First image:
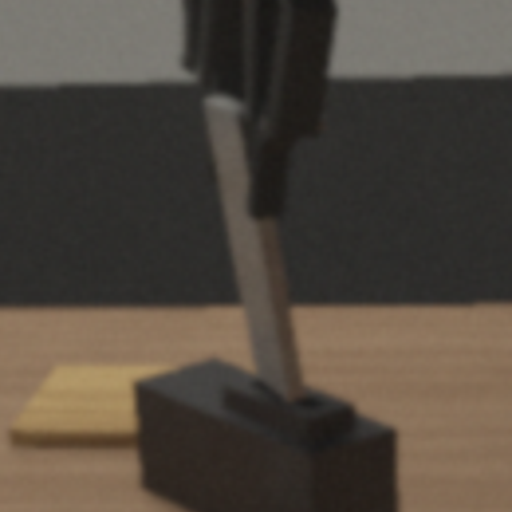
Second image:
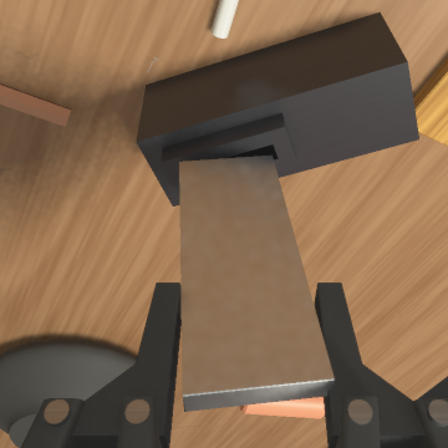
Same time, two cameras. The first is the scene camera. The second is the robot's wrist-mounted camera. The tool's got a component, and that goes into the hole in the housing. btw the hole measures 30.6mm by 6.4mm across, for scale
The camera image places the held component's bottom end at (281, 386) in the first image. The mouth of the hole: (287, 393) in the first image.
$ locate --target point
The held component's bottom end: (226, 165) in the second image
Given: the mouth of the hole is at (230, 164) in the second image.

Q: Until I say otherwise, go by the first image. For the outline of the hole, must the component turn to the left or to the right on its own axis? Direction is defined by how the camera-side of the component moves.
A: Right

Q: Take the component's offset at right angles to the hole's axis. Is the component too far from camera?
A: No

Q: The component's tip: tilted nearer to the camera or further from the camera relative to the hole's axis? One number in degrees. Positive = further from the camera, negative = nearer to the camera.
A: -1
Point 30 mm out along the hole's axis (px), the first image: (282, 294)
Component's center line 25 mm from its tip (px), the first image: (265, 304)
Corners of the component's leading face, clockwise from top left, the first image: (256, 377), (272, 372), (306, 396), (289, 401)
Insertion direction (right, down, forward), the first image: [0.05, 0.91, 0.41]
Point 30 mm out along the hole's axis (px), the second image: (233, 231)
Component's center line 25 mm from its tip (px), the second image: (233, 213)
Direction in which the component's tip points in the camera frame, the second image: [-0.11, -0.54, 0.84]
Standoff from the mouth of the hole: 2.9 mm
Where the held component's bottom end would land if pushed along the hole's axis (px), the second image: (226, 159)
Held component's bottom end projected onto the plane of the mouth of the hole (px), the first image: (281, 396)

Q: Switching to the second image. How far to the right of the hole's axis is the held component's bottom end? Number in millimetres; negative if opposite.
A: -1.4

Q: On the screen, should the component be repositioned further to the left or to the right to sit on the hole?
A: It should be repositioned further to the right.
